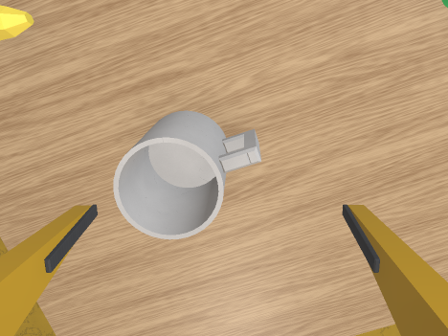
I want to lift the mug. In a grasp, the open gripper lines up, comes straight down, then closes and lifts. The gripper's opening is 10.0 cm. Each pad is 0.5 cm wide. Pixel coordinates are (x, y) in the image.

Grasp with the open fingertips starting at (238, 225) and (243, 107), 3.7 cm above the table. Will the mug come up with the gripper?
Yes
